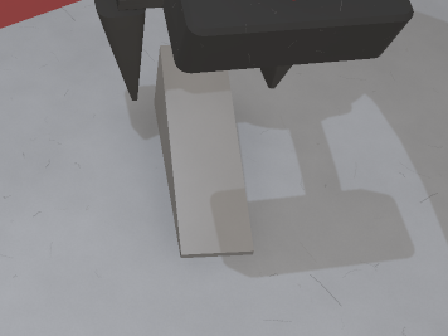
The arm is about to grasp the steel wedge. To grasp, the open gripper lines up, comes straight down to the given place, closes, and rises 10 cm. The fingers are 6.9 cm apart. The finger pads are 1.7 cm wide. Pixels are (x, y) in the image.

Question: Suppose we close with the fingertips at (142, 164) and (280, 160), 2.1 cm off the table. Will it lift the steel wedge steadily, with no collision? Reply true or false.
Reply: false
